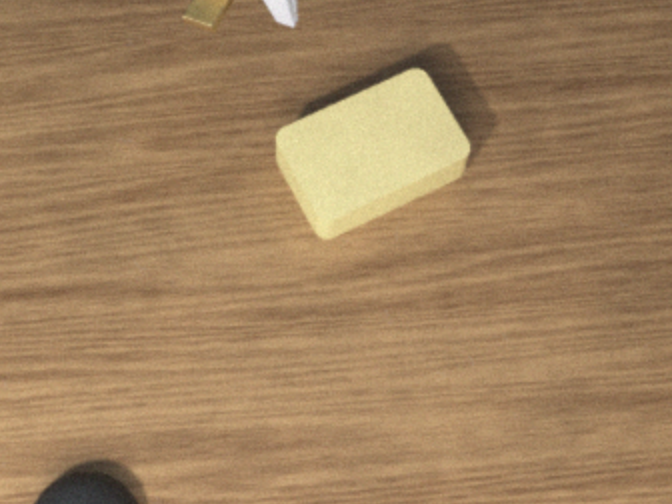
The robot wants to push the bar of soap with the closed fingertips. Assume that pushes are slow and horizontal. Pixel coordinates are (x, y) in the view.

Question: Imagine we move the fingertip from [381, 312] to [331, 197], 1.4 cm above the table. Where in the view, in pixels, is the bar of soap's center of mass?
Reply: [371, 153]

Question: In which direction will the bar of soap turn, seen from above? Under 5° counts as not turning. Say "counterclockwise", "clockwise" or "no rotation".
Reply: clockwise
